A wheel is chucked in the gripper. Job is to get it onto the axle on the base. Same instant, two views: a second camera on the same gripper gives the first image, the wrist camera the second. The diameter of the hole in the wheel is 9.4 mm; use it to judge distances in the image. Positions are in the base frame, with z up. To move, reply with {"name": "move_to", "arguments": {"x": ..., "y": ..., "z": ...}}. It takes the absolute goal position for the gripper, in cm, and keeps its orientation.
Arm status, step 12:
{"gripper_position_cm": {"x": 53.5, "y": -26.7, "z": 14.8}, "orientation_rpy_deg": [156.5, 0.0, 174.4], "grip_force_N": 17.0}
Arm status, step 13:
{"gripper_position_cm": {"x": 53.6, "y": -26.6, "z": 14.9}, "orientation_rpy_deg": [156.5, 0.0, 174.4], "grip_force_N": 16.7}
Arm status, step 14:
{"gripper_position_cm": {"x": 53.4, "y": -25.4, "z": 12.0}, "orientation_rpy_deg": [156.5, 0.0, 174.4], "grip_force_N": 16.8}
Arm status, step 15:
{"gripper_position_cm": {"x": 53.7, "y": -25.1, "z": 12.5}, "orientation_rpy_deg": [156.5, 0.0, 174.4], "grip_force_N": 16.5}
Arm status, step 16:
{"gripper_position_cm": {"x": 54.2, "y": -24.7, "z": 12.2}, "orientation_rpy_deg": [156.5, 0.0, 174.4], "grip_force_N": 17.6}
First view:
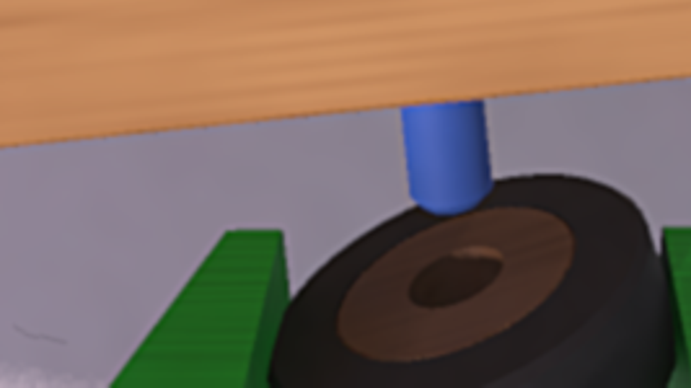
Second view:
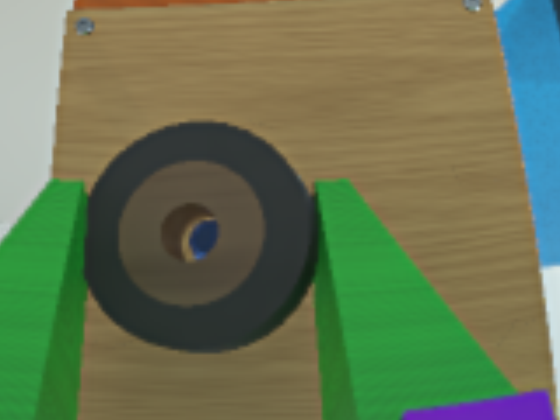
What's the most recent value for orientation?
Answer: [156.5, 0.0, 174.4]
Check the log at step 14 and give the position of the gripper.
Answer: {"x": 53.4, "y": -25.4, "z": 12.0}
